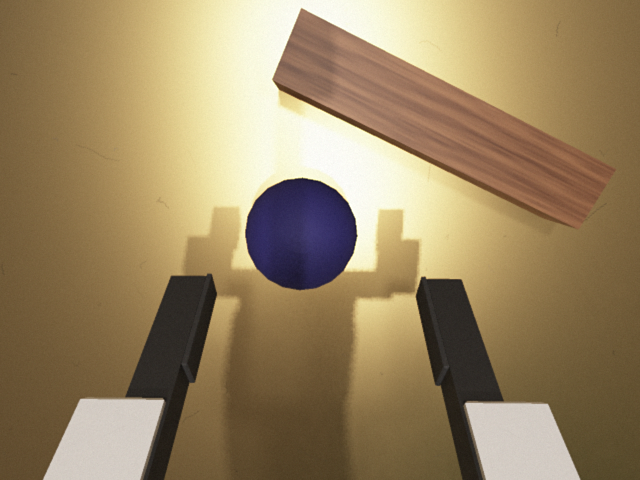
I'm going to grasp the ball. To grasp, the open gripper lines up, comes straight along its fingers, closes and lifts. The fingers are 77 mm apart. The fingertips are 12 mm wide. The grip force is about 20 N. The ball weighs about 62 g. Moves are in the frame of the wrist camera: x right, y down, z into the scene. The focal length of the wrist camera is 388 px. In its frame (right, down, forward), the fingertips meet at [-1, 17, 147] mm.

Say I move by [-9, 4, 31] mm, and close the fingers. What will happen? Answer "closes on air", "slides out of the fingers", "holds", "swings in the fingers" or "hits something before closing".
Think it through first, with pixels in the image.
Open fingertips: [214, 285] and [381, 287]
Their height above the table: 59 mm
Way in: clear.
Between the pads: nothing. They close 6 mm short of it.
Answer: closes on air

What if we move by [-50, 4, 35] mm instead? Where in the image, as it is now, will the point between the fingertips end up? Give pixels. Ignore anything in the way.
[210, 284]

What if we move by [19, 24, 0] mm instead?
[366, 346]
